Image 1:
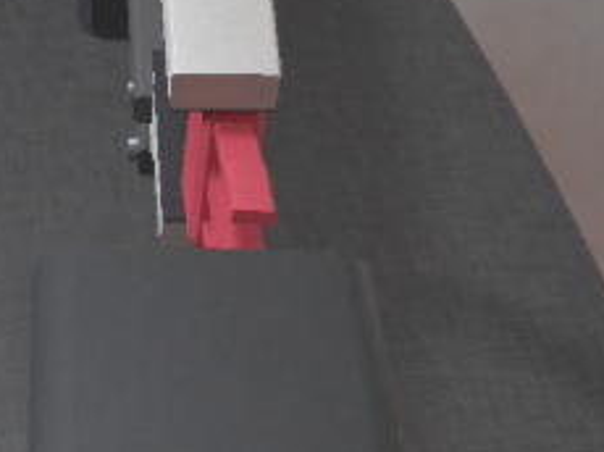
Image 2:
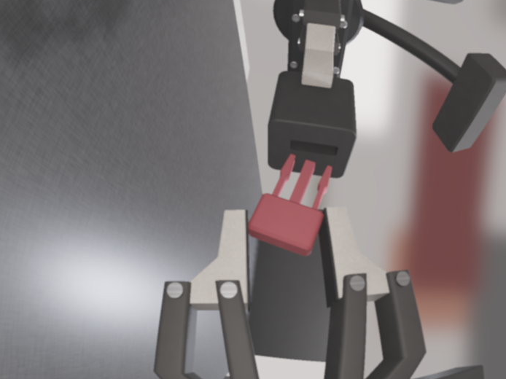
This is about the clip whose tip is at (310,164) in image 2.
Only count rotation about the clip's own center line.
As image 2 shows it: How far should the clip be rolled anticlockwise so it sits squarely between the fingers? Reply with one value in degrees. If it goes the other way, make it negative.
-4
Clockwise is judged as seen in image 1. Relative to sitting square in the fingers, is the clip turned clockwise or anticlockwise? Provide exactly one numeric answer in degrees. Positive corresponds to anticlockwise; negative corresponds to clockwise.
-4
